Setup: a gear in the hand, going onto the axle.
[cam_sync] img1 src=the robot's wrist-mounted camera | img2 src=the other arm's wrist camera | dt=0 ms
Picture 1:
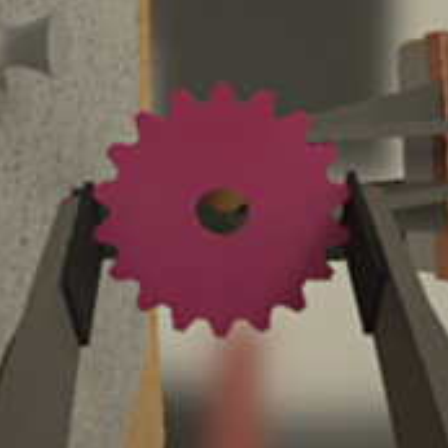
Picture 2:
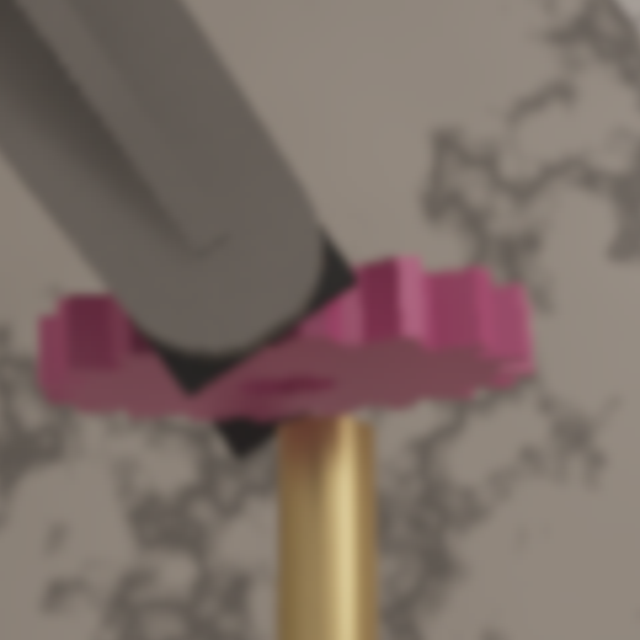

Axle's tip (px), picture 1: (225, 188)
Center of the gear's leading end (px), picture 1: (221, 209)
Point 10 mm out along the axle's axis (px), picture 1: (216, 191)
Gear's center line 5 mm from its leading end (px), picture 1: (221, 213)
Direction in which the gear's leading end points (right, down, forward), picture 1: [-0.01, -0.01, 1.00]
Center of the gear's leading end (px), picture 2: (287, 385)
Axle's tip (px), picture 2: (326, 431)
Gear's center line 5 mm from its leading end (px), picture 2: (285, 337)
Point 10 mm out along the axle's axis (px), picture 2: (326, 338)
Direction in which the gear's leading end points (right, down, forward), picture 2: [0.05, 1.00, 0.00]
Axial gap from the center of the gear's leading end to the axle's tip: 4.8 mm
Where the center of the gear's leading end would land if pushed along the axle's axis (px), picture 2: (287, 431)
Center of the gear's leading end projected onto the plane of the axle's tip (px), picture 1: (225, 206)

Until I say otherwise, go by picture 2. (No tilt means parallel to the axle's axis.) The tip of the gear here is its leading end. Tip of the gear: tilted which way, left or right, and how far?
3° to the right

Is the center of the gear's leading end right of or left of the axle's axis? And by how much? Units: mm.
3.9 mm left

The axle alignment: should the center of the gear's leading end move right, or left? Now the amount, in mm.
3.9 mm right

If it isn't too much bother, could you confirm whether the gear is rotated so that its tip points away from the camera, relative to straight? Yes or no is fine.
Yes

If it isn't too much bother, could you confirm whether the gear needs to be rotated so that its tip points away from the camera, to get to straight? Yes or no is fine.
No

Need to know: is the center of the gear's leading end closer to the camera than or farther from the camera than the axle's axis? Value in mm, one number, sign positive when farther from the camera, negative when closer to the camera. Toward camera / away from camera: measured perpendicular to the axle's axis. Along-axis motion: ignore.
0.2

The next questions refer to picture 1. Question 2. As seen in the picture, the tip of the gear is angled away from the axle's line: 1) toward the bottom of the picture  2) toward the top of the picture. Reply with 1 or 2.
2

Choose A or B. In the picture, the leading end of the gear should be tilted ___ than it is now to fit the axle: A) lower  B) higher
A
